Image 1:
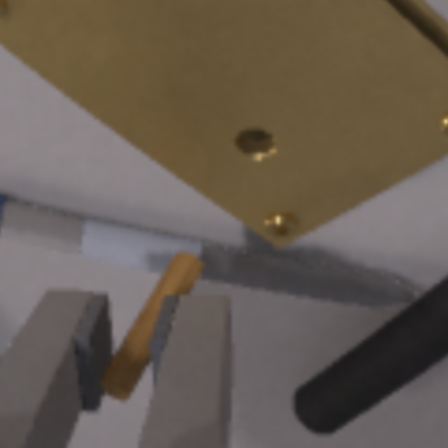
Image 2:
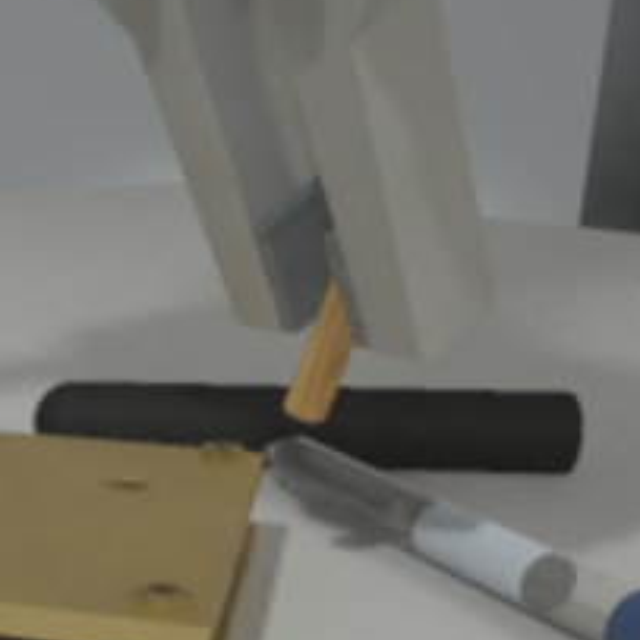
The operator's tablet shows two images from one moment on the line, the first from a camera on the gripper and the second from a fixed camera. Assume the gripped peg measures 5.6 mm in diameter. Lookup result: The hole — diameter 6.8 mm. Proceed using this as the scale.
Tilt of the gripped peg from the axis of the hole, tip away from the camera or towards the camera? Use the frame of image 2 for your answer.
Away
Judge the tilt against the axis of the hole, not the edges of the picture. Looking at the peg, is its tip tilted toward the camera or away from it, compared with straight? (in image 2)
away
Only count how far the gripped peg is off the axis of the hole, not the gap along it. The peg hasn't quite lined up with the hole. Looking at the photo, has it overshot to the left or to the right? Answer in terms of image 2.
It has overshot to the right.
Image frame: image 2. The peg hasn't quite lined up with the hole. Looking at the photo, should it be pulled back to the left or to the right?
It should be pulled back to the left.
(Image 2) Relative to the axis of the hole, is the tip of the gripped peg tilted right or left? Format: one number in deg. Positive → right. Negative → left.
-12
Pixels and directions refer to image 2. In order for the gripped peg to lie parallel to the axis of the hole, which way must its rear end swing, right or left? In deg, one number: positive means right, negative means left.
-12
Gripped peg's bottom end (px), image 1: [188, 262]
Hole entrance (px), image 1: [255, 143]
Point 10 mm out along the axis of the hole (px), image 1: [252, 187]
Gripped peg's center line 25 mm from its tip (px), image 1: [125, 370]
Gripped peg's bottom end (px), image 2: [304, 410]
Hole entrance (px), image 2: [125, 483]
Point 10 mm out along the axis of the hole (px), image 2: [130, 413]
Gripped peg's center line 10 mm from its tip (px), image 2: [329, 346]
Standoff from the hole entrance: 10.7 mm
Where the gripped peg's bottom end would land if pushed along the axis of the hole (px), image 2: [297, 486]
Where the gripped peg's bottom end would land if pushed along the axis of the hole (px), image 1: [193, 215]
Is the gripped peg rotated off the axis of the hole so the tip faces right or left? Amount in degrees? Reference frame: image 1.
Right, 20 degrees
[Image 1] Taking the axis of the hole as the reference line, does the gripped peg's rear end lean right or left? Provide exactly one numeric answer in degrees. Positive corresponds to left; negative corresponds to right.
20
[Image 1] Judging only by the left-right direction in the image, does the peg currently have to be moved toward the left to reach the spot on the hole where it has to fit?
No
